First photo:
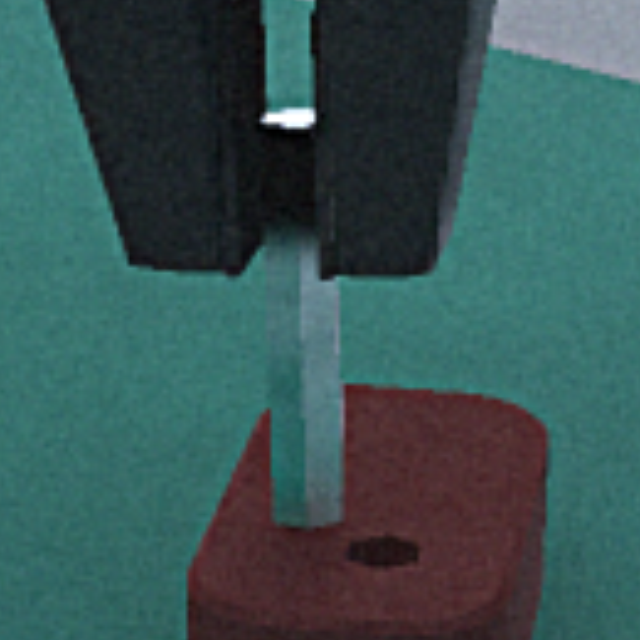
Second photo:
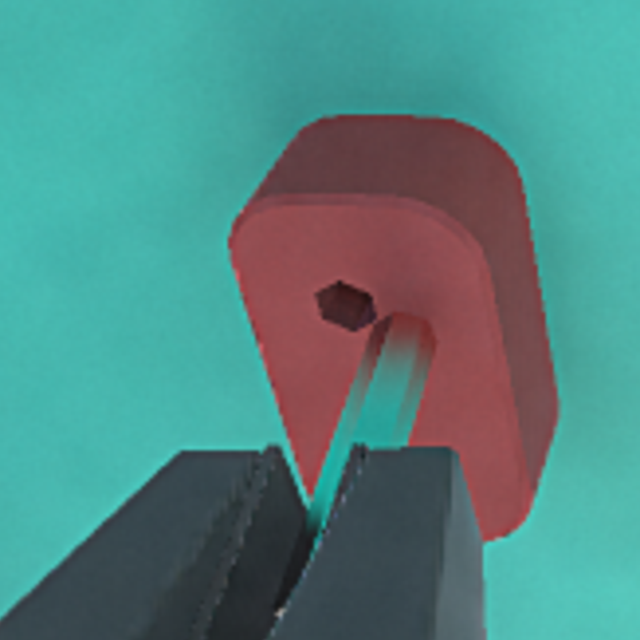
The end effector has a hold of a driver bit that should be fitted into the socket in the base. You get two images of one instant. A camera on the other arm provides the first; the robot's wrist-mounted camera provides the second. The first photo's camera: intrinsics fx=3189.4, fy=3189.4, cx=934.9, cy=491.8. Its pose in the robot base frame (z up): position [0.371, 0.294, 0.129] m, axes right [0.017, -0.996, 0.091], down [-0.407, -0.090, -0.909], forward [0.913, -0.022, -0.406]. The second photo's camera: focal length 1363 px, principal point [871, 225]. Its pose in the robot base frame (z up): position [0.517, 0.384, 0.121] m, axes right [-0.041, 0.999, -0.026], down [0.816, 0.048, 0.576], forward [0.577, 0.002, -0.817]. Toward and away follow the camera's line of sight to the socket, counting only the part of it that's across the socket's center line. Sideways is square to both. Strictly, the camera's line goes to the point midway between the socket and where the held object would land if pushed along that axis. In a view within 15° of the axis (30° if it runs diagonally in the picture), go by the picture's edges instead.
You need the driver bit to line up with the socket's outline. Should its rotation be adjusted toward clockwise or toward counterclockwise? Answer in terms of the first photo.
It should be adjusted toward clockwise.

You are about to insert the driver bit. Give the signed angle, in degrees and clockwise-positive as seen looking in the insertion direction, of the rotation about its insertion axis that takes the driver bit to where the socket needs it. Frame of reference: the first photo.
+7°

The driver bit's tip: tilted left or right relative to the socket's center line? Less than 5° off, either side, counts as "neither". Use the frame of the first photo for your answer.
neither

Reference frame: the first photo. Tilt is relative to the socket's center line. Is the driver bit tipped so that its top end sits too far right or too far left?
left

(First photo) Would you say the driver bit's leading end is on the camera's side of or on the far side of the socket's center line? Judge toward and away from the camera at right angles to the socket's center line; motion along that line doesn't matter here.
Far side

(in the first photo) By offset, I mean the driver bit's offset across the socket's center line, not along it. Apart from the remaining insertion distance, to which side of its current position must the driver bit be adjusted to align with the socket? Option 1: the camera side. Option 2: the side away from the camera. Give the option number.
1

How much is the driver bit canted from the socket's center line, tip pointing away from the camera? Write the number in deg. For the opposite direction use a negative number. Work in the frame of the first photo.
-5

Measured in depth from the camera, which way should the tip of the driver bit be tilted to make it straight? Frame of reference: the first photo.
Away from the camera
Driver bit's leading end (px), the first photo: [309, 520]
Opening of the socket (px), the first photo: [383, 551]
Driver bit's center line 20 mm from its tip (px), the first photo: [301, 281]
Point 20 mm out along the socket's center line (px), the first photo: [388, 321]
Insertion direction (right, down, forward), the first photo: [-0.09, 0.91, 0.41]
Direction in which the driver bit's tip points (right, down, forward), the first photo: [-0.03, 0.94, 0.33]
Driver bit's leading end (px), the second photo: [406, 331]
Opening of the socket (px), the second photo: [346, 306]
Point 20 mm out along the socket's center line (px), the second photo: [268, 449]
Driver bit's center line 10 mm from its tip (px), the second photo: [382, 406]
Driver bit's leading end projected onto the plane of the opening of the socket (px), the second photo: [411, 321]
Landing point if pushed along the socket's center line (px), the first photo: [309, 537]
